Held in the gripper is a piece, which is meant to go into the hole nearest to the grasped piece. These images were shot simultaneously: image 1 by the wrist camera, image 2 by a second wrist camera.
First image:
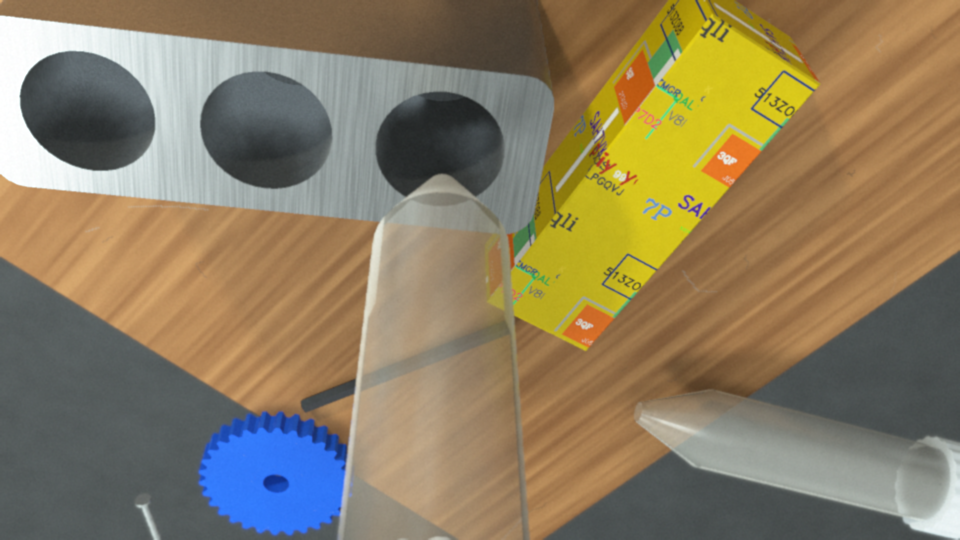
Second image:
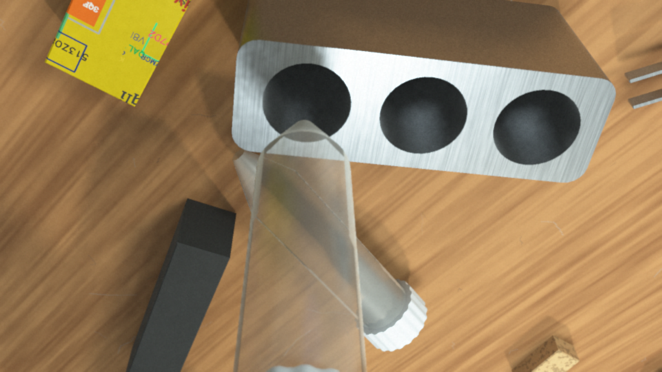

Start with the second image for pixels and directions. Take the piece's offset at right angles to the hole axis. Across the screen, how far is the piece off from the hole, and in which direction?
0.7 mm to the left

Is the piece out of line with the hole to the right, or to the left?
left
